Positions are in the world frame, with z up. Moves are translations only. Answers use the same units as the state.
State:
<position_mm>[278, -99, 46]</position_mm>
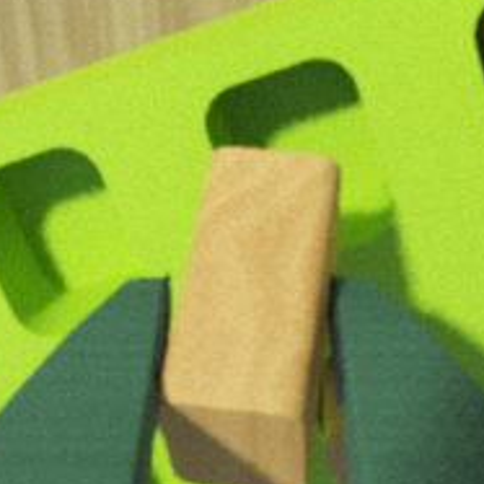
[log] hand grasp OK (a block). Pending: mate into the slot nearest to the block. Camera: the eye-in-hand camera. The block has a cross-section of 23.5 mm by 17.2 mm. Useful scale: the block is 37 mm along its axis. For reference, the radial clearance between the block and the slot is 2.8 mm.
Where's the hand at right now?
[278, -99, 46]
